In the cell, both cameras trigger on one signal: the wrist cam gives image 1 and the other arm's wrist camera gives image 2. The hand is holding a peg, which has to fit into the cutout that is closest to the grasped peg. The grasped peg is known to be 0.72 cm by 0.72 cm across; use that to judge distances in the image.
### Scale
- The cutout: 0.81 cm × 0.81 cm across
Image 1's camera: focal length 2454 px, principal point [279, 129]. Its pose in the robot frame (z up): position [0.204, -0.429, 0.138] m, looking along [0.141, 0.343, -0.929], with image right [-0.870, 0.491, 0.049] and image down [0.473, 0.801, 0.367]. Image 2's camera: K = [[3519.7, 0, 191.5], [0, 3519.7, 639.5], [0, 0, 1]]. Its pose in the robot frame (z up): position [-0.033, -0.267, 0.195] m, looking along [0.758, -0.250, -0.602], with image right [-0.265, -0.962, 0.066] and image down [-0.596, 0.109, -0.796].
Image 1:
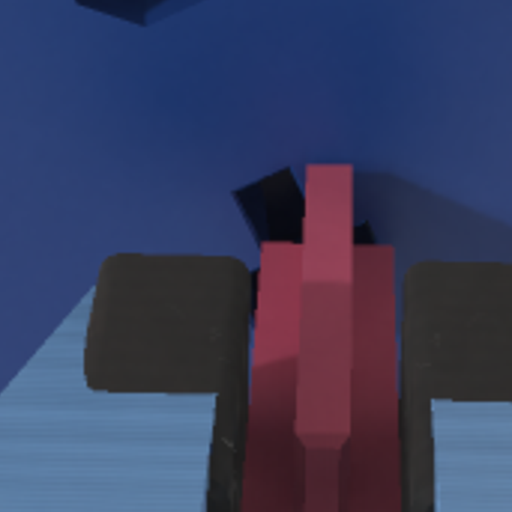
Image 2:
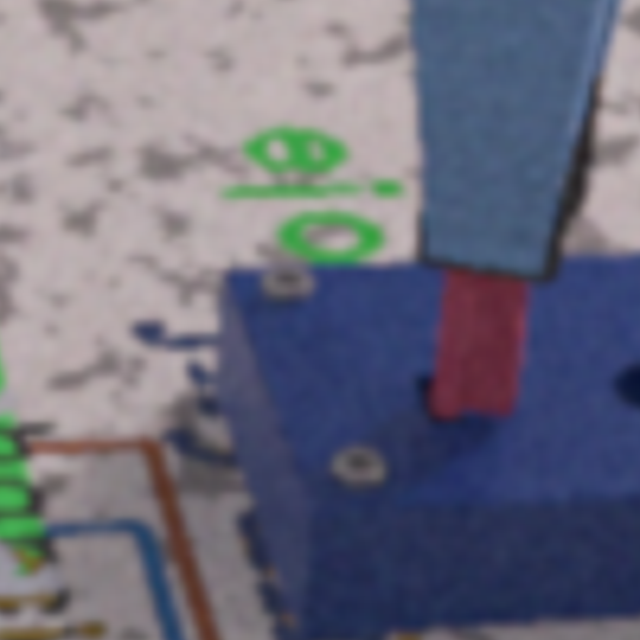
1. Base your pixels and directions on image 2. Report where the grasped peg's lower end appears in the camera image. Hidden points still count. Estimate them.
[475, 406]
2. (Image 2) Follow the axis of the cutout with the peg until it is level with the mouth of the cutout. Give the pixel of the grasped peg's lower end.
[475, 411]
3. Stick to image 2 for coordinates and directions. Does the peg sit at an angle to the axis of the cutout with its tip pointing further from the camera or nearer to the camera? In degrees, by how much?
Nearer, 4.6°
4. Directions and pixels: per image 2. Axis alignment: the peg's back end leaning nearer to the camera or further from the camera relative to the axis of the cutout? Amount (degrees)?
Further, 4.6°
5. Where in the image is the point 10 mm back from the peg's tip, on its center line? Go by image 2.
[485, 311]
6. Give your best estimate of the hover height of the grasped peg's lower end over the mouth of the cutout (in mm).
1 mm
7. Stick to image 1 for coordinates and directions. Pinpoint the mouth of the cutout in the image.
[293, 241]
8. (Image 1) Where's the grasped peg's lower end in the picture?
[328, 220]
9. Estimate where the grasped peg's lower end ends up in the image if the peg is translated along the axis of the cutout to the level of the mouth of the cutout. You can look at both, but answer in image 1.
[327, 216]
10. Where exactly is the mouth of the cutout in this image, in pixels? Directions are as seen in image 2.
[463, 397]
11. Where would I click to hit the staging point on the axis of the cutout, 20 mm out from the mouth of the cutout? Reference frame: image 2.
[488, 214]
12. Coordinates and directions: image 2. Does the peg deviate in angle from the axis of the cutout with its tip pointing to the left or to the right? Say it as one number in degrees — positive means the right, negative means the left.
1.6
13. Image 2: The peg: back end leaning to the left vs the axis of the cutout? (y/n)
Yes
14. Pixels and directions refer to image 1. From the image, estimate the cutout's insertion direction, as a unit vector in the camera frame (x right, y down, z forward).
[-0.05, -0.37, 0.93]
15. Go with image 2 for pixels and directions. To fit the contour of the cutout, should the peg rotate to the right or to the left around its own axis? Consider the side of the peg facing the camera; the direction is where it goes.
Right
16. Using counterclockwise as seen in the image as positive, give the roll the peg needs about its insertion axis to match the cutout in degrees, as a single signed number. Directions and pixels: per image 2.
25.3
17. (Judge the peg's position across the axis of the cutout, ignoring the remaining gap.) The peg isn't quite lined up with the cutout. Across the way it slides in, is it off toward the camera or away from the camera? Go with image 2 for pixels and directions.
toward
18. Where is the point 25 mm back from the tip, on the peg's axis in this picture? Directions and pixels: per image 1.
[322, 457]
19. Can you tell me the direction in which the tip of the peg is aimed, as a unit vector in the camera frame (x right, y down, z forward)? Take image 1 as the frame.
[0.03, -0.40, 0.92]
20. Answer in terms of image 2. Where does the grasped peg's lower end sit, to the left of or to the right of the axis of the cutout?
Right
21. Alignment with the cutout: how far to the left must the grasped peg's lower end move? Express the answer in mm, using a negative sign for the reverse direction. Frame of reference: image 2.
1
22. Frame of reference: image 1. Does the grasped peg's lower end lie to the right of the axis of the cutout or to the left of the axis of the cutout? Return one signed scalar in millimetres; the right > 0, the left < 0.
2
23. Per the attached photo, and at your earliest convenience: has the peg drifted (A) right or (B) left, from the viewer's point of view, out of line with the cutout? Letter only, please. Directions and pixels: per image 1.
A
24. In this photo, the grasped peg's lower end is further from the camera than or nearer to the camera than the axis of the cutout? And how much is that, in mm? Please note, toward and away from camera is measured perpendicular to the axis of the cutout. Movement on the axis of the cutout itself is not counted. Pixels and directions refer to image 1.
Nearer, 1 mm
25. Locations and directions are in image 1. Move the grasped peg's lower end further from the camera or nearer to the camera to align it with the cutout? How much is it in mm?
Further, 1 mm
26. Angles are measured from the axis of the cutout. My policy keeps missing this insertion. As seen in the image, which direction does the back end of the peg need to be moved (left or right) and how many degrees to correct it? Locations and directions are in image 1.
Right, 4.7 degrees
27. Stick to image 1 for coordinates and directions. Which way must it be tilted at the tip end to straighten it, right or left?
left
